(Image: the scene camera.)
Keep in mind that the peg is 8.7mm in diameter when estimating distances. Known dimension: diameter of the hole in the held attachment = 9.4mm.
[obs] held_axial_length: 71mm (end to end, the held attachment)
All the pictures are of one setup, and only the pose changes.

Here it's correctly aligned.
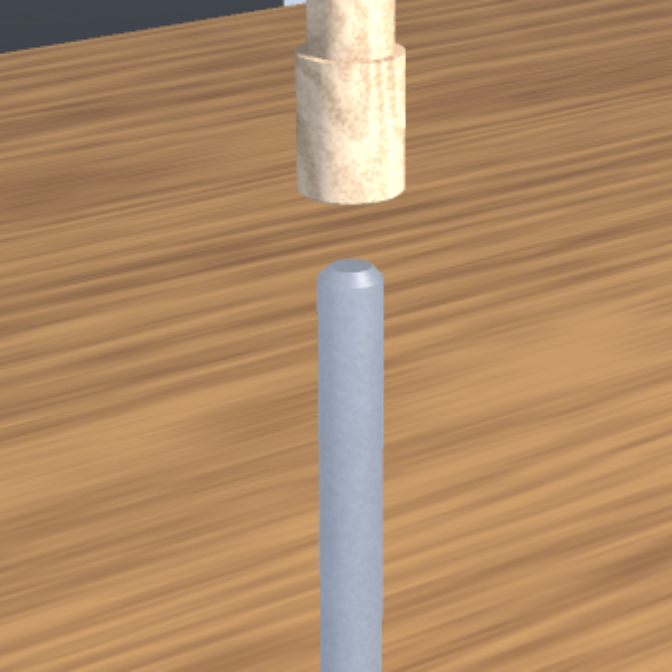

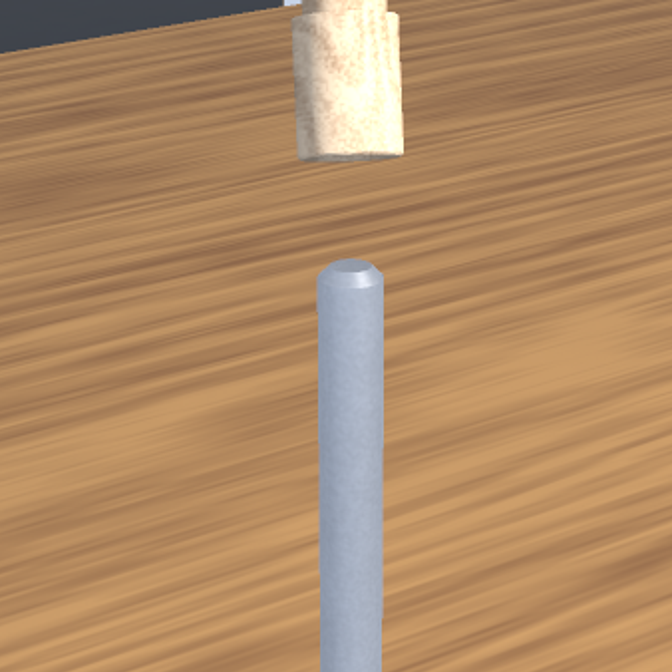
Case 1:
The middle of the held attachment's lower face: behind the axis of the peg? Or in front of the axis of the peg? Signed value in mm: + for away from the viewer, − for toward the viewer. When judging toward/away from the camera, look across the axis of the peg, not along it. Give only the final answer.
5.2

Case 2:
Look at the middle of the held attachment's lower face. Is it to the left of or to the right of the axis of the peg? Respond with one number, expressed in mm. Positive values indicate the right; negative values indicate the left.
0.0
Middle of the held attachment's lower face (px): [350, 158]
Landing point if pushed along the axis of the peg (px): [350, 252]
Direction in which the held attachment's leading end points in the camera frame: [0.04, 0.99, 0.11]
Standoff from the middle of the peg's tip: 12.7 mm

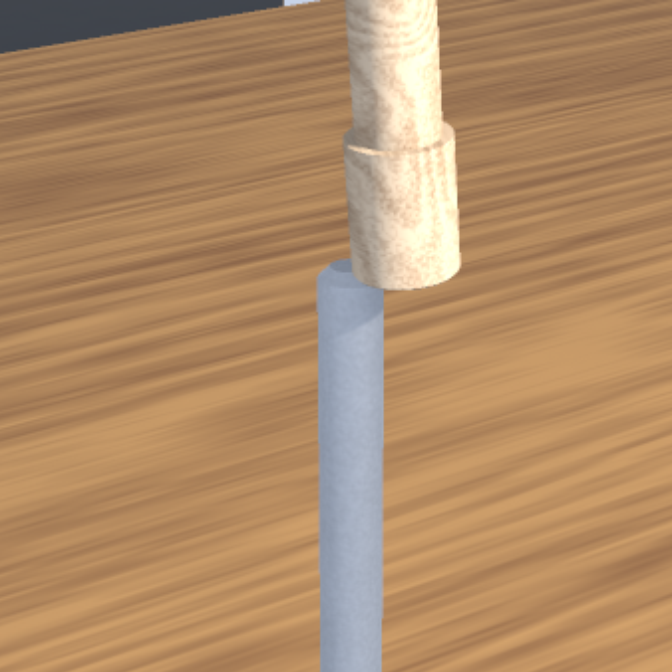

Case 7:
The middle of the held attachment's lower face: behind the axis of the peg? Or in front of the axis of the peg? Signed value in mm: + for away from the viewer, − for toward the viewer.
-6.6

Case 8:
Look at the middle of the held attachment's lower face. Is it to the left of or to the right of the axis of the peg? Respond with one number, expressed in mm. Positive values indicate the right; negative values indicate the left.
7.1
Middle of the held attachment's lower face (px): [406, 269]
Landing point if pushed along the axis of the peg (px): [406, 282]
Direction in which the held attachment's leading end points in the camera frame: [0.06, 0.85, 0.52]
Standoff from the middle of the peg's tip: 1.8 mm

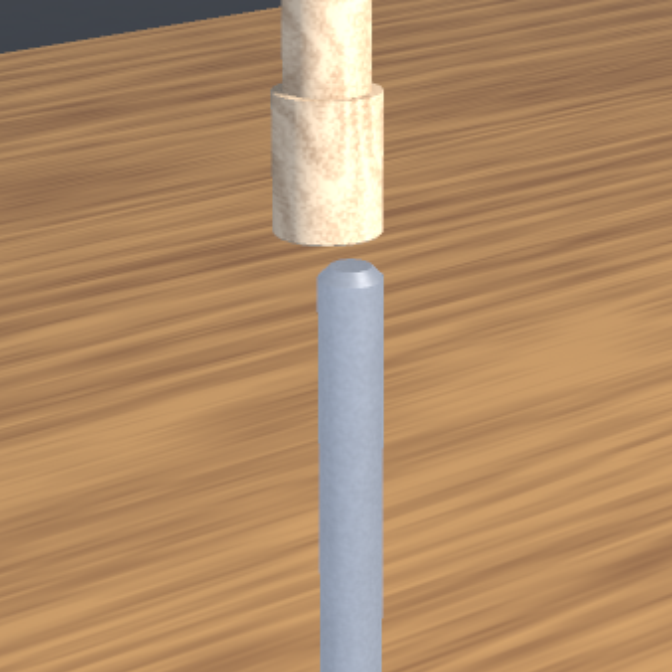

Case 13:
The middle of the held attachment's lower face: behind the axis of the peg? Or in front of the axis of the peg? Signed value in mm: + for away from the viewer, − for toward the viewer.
-9.0

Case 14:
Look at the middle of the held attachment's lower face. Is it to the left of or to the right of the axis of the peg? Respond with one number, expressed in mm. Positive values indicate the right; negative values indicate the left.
-2.9
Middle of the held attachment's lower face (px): [327, 232]
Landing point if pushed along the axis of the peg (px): [328, 289]
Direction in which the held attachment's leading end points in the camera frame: [0.00, 0.91, 0.41]
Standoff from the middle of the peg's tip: 7.4 mm

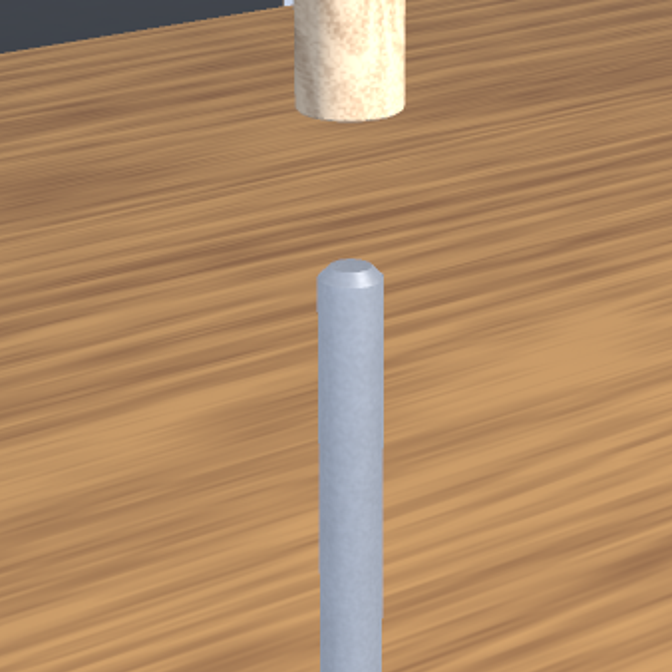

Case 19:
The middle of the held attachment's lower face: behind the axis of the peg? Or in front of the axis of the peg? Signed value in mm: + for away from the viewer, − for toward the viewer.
0.1

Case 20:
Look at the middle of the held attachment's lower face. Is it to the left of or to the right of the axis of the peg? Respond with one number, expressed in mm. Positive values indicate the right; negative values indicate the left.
-0.1
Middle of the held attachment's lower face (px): [349, 108]
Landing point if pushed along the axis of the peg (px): [349, 265]
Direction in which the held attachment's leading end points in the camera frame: [0.00, 0.89, 0.45]
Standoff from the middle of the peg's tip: 20.6 mm

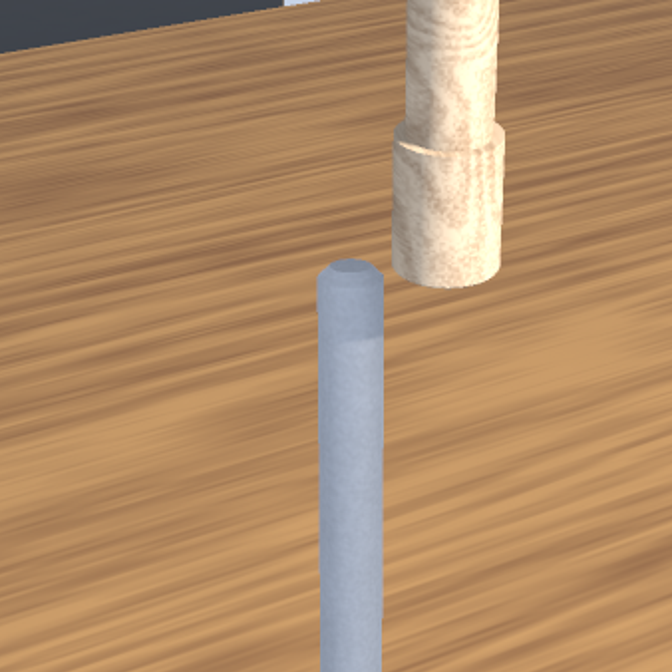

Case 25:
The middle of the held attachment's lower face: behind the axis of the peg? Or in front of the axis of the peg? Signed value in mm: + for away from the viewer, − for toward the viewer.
-6.4

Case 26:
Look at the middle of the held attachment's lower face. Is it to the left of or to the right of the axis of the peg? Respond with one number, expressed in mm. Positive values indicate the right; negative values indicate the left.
12.1
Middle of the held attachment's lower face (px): [445, 265]
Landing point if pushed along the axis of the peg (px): [445, 282]
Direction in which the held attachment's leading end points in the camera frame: [-0.01, 0.82, 0.57]
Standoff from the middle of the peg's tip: 2.4 mm
